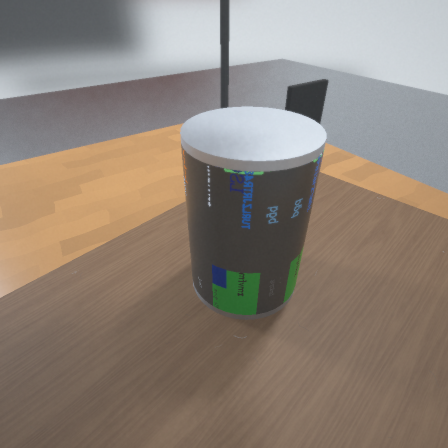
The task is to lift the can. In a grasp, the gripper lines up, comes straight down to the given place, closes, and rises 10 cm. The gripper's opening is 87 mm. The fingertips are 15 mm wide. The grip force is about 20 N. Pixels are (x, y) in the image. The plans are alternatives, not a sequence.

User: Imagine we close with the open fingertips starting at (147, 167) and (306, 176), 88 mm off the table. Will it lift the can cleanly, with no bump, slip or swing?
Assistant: No

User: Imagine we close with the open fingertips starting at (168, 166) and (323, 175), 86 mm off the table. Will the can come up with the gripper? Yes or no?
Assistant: Yes

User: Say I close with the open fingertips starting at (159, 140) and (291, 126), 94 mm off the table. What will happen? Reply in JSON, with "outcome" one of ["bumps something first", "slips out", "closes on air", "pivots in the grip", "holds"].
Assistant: {"outcome": "slips out"}

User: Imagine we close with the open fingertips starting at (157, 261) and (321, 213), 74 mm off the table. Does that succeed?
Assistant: No

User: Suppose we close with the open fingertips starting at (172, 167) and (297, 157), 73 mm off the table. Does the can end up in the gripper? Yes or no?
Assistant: No

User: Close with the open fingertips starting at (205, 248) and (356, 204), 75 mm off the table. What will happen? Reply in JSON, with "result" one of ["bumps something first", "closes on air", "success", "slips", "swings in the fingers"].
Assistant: {"result": "slips"}

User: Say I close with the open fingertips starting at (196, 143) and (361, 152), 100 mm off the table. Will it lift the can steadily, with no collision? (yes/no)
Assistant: no

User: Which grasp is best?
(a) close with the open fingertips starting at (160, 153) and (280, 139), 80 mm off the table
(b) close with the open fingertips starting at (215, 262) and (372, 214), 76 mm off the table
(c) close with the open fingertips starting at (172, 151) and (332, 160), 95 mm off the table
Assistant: (c)
